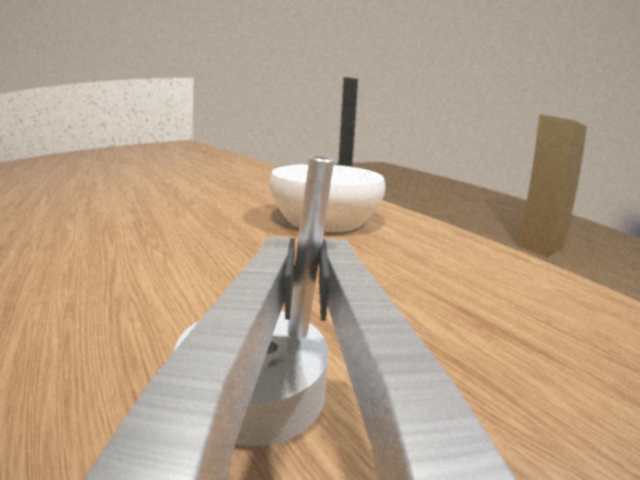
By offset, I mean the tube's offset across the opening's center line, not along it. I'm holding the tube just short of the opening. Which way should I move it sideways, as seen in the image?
Left.

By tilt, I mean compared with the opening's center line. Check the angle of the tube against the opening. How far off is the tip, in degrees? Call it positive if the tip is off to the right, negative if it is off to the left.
-5°

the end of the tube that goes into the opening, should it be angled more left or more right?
right

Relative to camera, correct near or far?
Near
